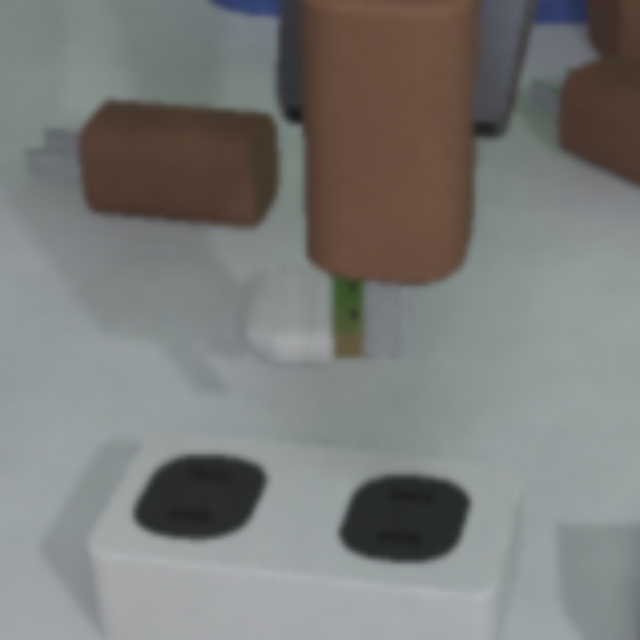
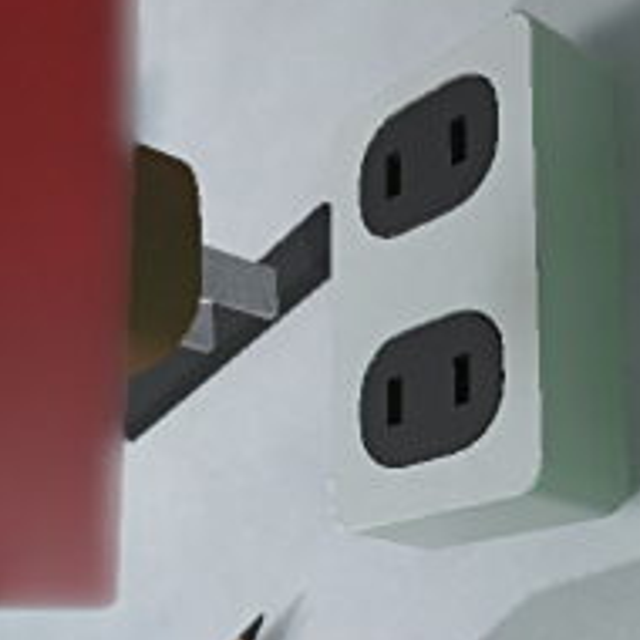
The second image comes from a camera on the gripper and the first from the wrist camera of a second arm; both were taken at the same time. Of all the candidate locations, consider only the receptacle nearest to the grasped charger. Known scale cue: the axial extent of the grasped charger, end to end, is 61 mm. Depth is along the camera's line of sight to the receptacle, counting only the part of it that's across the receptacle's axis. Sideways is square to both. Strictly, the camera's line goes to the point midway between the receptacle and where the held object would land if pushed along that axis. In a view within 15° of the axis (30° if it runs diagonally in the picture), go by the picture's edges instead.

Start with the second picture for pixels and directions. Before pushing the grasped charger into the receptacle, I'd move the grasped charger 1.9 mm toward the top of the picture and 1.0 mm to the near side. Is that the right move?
Not yet. That move goes the wrong way. Turn the grasped charger 2.3° clockwise, as seen from its back end. Move the grasped charger 1.9 mm toward the bottom of the picture and 1.0 mm to the near side. Then guide it straight in.
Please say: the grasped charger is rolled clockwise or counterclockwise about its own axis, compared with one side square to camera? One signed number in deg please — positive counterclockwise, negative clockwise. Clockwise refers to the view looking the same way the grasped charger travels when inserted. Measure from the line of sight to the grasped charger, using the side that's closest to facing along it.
+31.0
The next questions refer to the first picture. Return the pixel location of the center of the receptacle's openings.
[405, 516]
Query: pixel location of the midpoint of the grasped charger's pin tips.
[390, 335]
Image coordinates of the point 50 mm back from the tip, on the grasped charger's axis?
[392, 46]
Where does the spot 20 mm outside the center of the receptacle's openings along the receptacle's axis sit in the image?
[404, 422]
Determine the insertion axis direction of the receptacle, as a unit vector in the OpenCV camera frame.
[-0.01, 0.81, 0.59]
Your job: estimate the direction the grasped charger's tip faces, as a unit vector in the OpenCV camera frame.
[-0.03, 0.80, 0.60]
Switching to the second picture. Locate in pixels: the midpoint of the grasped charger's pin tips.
[242, 313]
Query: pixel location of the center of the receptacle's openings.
[427, 390]
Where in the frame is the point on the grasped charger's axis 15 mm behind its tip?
[151, 284]
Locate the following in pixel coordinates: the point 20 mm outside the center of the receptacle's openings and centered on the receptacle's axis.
[332, 358]
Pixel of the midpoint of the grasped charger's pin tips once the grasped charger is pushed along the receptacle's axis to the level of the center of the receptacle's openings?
[427, 376]
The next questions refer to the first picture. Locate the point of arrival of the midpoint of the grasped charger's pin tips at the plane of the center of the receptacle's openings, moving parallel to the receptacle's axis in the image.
[393, 514]
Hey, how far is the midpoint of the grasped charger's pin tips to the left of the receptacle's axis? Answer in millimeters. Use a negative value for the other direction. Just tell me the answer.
+2.1
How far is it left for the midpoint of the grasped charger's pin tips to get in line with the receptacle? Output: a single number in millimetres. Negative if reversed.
-2.1
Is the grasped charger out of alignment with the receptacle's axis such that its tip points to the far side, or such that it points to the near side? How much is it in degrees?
Far side, 0.7°
